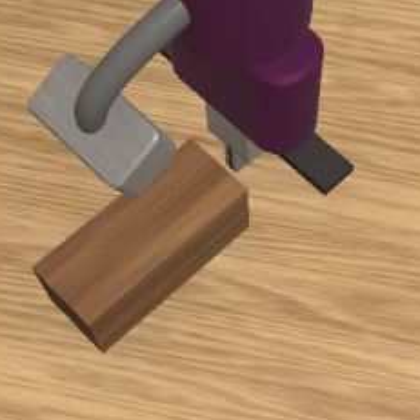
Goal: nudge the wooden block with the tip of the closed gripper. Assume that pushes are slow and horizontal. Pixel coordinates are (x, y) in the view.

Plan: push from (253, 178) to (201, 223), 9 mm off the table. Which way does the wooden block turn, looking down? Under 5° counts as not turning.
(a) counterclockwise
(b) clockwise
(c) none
c
